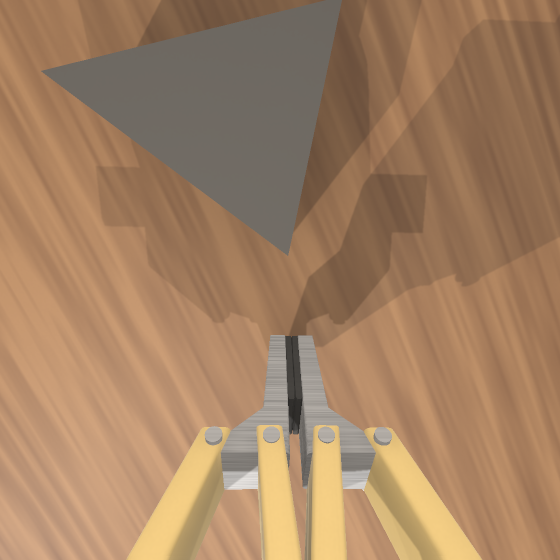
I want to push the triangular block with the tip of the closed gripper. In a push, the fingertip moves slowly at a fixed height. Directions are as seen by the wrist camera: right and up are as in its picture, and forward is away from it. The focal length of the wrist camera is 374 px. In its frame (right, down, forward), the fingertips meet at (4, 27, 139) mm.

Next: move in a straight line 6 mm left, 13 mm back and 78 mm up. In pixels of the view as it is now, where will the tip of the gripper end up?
(272, 130)

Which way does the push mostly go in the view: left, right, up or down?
up

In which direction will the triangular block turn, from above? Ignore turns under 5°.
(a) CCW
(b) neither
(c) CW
a

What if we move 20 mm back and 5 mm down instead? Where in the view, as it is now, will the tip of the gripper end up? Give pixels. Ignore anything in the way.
(291, 383)

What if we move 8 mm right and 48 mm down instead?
(312, 482)

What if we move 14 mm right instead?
(327, 353)

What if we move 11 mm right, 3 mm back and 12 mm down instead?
(320, 387)

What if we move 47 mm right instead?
(417, 353)
